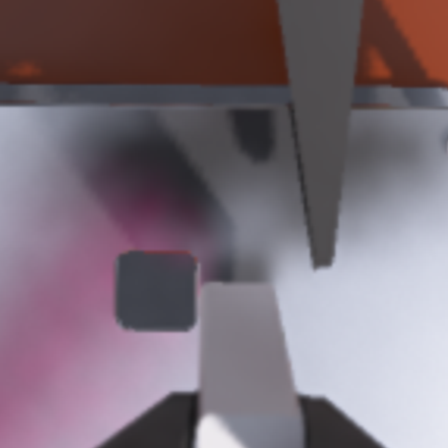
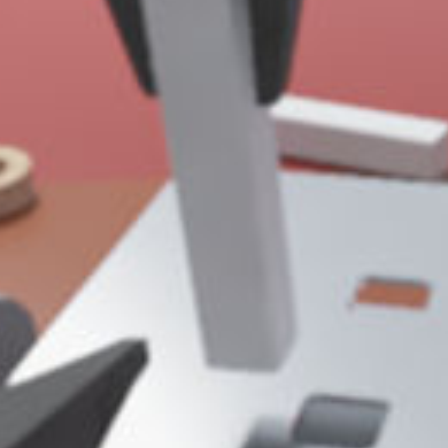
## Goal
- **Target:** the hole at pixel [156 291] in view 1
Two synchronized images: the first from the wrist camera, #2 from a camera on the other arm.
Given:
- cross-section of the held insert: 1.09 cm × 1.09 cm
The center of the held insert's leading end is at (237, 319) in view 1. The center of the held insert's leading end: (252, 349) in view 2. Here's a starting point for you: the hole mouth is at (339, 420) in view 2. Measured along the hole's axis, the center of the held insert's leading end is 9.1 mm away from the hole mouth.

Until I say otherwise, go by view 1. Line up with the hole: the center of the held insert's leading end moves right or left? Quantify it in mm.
left, 12.3 mm
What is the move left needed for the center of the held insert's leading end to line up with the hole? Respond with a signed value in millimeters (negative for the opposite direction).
12.3
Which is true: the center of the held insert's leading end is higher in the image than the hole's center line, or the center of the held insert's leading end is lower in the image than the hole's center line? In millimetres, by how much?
lower, 1.8 mm
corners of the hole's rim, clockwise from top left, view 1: (116, 251), (196, 252), (196, 330), (116, 329)
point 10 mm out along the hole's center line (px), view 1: (151, 308)
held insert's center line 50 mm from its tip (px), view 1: (248, 439)
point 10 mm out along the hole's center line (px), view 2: (336, 360)
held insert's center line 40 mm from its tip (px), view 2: (212, 73)
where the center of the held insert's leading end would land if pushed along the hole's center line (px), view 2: (257, 403)
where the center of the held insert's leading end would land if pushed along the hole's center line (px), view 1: (238, 303)
